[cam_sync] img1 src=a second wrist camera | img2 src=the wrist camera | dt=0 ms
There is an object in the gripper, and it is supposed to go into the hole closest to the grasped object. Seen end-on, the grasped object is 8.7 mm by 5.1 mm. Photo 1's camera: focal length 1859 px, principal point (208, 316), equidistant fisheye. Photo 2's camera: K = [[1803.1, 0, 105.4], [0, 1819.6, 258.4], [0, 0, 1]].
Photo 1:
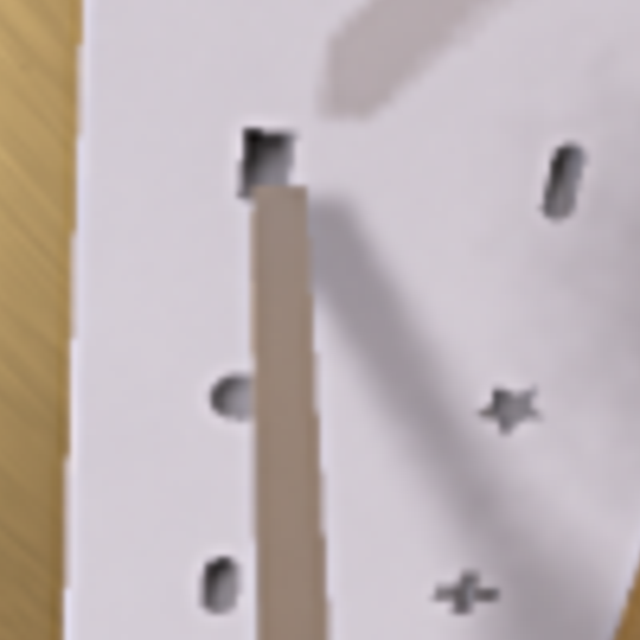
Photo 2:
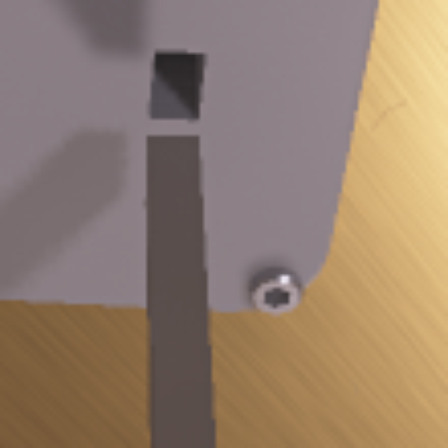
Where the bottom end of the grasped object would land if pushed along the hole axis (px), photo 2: (171, 97)
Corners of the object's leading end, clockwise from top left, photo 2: (147, 135), (199, 135), (195, 203), (145, 203)
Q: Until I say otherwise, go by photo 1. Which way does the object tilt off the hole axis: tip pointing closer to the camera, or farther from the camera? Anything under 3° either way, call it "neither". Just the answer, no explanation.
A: neither
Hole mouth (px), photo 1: (267, 166)
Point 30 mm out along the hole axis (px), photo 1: (278, 359)
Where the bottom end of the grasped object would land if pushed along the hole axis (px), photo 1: (272, 154)
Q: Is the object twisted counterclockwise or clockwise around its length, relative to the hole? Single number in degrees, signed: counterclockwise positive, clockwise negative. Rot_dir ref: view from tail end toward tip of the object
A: +3
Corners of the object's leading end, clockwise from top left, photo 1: (252, 185), (305, 186), (301, 256), (249, 255)
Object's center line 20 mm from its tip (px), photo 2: (176, 309)
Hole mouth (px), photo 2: (176, 86)
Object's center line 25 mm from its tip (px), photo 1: (283, 402)
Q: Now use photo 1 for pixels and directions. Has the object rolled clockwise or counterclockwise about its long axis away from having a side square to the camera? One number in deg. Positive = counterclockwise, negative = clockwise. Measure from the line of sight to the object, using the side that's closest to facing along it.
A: -4
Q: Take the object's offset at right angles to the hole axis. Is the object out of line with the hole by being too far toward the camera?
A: Yes
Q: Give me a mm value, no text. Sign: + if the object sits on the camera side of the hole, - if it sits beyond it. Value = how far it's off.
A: 1
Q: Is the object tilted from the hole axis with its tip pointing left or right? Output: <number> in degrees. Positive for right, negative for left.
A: +1
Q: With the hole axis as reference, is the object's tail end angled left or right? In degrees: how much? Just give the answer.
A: 1° left
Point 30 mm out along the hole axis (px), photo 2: (179, 293)
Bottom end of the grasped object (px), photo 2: (172, 169)
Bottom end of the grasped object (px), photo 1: (277, 221)
